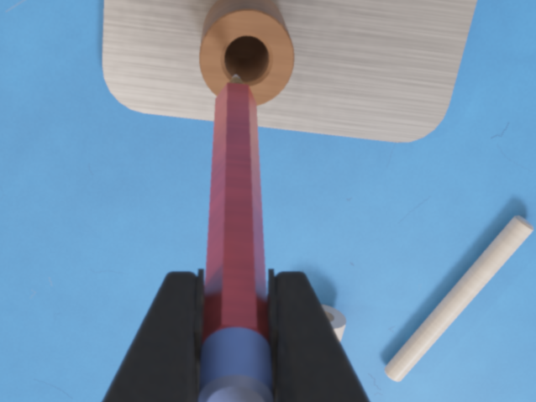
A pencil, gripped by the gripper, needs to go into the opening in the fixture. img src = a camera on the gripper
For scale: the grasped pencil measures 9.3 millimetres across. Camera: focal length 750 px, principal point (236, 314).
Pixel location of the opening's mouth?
(246, 59)

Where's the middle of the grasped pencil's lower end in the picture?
(235, 76)

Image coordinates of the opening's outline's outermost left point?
(224, 60)

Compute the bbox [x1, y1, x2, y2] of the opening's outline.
[224, 36, 269, 82]

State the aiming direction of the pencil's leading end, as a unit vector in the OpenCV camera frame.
[0.00, -0.62, 0.79]

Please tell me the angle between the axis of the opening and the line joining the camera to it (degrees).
12°

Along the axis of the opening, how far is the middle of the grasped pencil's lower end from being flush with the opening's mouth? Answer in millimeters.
Can't tell exactly when looking along the axis: probably 0 to 18 mm. A side view would settle it.

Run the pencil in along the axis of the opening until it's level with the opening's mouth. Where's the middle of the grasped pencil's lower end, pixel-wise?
(235, 72)

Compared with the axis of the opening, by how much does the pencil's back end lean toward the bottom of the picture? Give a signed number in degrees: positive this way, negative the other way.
7

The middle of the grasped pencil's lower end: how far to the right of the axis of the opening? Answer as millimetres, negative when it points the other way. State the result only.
-3

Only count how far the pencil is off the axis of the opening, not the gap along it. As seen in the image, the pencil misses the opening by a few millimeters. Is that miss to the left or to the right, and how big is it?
To the left, 3 mm

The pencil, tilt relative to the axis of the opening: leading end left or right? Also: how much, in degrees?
right, 1°

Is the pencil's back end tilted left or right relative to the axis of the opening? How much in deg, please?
left, 1°

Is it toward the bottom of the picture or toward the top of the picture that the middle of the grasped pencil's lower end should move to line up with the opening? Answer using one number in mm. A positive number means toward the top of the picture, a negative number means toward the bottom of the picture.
3

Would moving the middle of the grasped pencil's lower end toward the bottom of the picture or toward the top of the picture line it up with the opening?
up
